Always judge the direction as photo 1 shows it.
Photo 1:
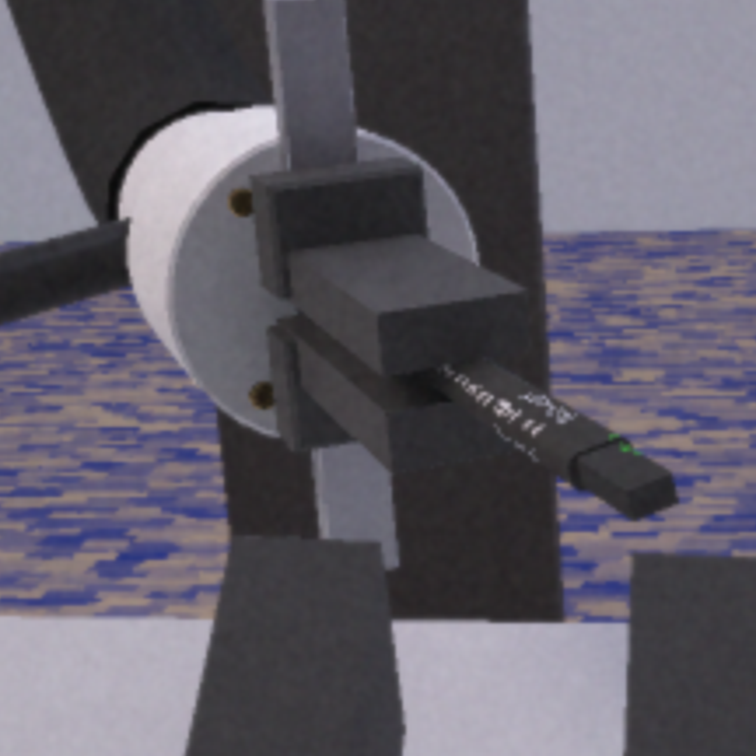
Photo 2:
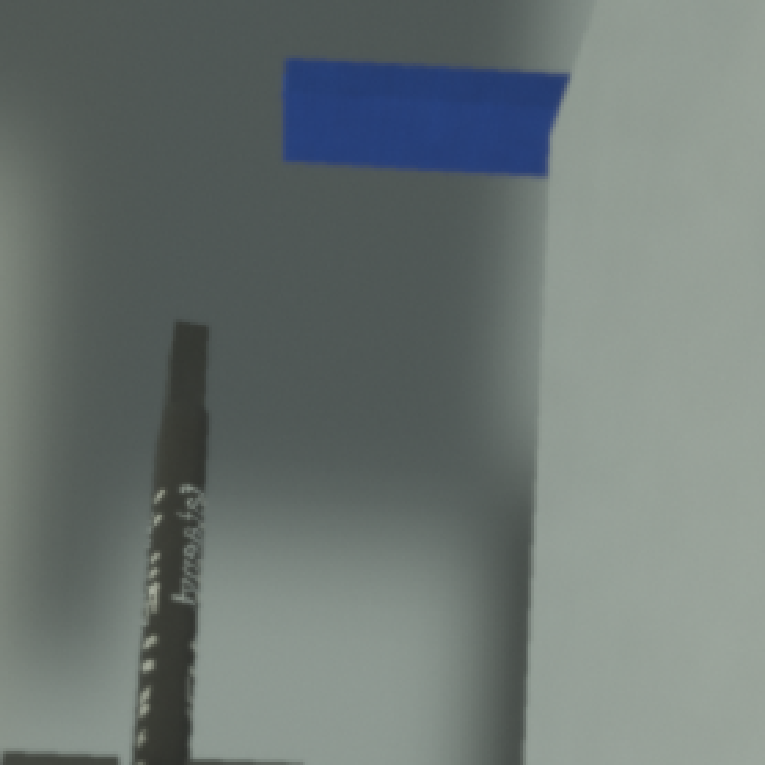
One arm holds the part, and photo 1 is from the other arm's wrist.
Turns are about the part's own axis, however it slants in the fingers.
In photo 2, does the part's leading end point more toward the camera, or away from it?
away
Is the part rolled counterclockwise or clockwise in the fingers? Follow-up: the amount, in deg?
counterclockwise, 10 deg
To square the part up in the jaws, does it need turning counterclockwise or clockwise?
clockwise
